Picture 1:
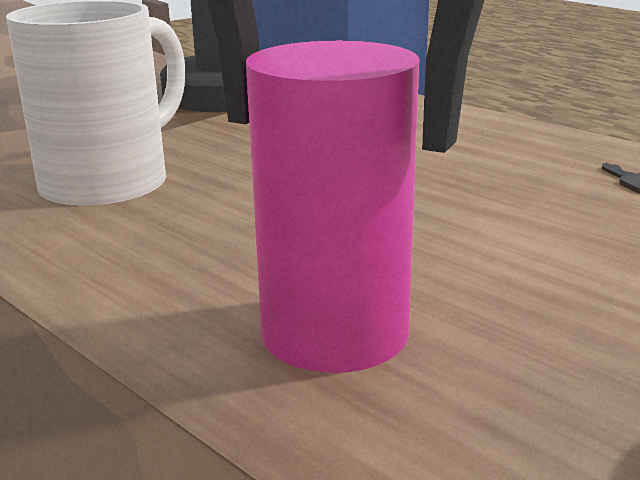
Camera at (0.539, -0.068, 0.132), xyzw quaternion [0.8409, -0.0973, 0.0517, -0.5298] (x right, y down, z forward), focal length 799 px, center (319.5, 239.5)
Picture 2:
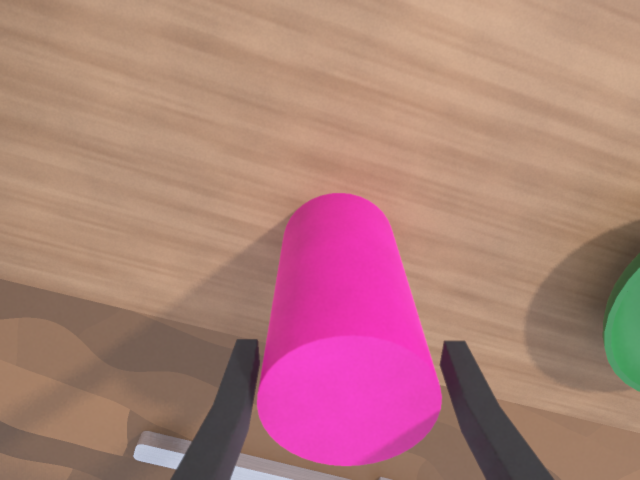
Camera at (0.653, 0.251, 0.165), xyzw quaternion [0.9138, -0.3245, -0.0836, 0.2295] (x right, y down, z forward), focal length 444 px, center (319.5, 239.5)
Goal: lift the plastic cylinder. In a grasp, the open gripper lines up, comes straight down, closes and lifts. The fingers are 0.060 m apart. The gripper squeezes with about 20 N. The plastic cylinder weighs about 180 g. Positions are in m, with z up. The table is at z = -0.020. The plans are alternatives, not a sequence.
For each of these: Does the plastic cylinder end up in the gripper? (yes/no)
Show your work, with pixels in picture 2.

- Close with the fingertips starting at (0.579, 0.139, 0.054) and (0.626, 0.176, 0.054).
Open fingertips: (360, 420) and (411, 285)
Their height above the table: 0.074 m
Way in: clear.
The fingers overlap it by 0.022 m from their tips.
Width at the pads: 0.049 m
Once gripped, the pads press on it about 15° from head-on.
Weight: about 180 g
Center of mass: (342, 305), 0.013 m horizontally from the middle of where it's gripped
The pads can hold that.
Answer: yes

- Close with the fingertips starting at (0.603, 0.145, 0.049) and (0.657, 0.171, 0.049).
Open fingertips: (402, 369) and (504, 231)
Their height above the table: 0.069 m
Way in: a finger hits the plastic cylinder at (389, 445).
Answer: no
